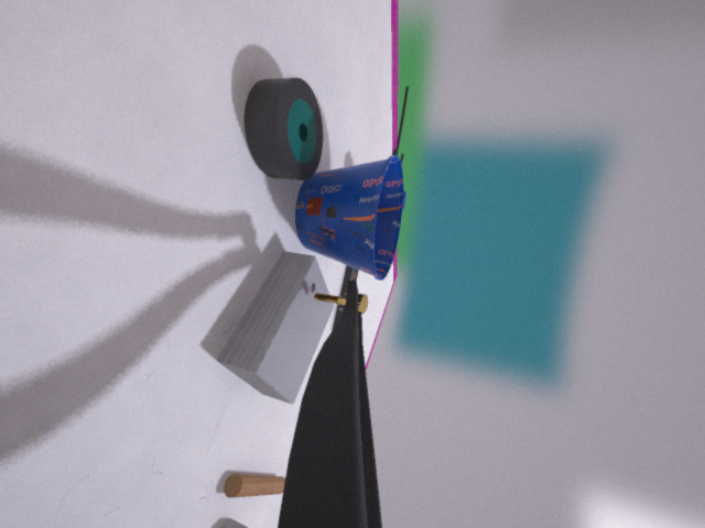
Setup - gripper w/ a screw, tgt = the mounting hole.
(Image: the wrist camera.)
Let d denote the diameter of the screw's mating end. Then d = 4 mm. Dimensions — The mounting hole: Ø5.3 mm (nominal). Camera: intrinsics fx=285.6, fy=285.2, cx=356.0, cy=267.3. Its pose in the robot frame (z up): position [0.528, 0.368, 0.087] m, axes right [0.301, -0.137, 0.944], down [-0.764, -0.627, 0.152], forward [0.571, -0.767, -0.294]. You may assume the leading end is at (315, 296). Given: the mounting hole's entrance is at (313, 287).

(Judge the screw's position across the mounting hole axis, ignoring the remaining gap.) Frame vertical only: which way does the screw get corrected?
Toward the top
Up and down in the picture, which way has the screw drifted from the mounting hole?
Down
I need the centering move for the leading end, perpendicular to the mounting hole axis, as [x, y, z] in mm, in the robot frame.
[5.9, -1.4, 0.0]
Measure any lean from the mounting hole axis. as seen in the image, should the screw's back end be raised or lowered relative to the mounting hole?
it should be lowered.
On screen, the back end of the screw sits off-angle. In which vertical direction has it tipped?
Up
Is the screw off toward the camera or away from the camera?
toward the camera
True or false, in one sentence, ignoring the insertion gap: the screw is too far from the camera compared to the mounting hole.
False, it is not too far from the camera.
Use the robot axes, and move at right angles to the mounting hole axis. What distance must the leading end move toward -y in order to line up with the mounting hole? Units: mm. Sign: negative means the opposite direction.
1.4
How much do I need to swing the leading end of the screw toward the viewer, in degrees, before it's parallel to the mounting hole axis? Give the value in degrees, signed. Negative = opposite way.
8
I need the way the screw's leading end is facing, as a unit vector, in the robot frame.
[0.04, -0.14, -0.99]
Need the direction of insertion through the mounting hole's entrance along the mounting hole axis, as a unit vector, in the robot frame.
[0.00, 0.00, -1.00]
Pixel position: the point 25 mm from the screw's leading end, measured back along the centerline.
(358, 303)
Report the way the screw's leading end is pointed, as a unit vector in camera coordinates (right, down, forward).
[-0.90, -0.09, 0.42]
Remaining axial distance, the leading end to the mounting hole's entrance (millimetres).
4.2 mm
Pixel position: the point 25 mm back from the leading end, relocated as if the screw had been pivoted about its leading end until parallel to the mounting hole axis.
(360, 305)
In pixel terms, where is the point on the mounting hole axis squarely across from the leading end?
(320, 288)
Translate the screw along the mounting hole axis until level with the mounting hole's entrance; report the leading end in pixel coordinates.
(308, 294)
